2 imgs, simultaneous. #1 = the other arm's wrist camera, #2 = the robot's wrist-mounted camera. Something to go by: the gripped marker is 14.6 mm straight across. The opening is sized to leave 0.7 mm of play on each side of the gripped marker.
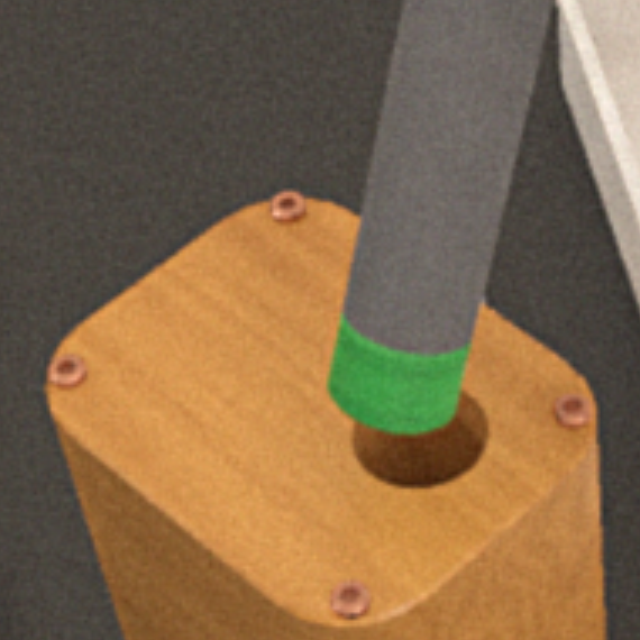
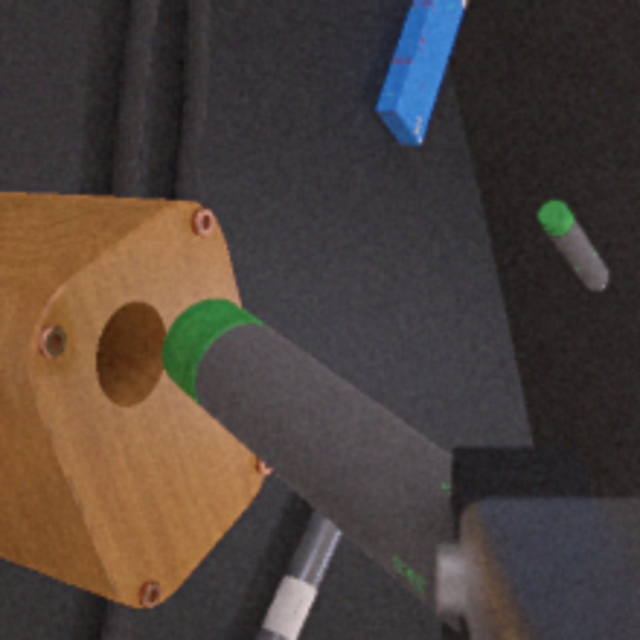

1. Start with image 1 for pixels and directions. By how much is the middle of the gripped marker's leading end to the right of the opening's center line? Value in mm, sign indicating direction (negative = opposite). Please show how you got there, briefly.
Leading end at (390, 403), opening at (420, 433)
Gap along the axis ≈ 10.5 mm
Pushed straight in, it lands at (398, 460)
Its miss has a component of 25.3 px to the left
Scale that way ≈ 8.68 px/mm
Offset = 25.3 / 8.68 = 2.9 mm
=> -2.9
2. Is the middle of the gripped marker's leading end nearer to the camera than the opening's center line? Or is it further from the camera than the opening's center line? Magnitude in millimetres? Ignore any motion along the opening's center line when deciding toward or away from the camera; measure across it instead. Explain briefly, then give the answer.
Image 1: leading end at (390, 403), opening at (420, 433)
Image 2: leading end at (203, 342), opening at (132, 354)
Let g be the gap along the axis, d the offset away from image 1's camera, and s the offset to the right in image 1
s ≈ -2.9 mm
In image 1 it looks 3.8 mm out along the axis: 0.62 g + 0.78 d + 0.01 s = 3.8
In image 2 it looks -3.6 mm across the axis (down is positive): 1.0 d + 0.03 s = -3.6
Solving: g = 10.6 mm, d = -3.5 mm
=> Nearer, 3.5 mm
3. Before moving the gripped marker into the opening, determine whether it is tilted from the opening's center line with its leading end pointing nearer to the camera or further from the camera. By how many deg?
Nearer, 18 degrees
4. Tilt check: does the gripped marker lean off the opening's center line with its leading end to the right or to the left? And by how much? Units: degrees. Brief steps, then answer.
Leading end at (390, 403)
30 mm back along its center line: (442, 164)
If it were straight, that would be at (362, 217)
The difference has a component of 87.4 px to the right
At about 9.68 px/mm, that's 87.4 / 9.68 = 9.0 mm
Its tail end leans asin(9.0 / 30) = 17° that way, so its leading end points to the left
=> Left, 17 degrees
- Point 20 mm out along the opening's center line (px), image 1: (405, 320)
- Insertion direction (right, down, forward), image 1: [0.03, 0.62, 0.79]
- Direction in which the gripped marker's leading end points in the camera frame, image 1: [-0.22, 0.83, 0.51]
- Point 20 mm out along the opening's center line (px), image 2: (240, 374)
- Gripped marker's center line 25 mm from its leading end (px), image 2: (297, 417)
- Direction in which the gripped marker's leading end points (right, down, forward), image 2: [-0.61, -0.45, 0.66]
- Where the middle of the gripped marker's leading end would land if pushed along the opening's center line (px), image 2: (149, 333)
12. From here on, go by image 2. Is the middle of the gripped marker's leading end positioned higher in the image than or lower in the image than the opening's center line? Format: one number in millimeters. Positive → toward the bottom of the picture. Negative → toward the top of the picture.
-3.5
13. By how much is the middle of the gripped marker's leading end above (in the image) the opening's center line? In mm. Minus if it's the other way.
3.5
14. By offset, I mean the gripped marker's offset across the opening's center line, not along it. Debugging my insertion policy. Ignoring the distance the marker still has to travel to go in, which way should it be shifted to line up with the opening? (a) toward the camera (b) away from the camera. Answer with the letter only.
a
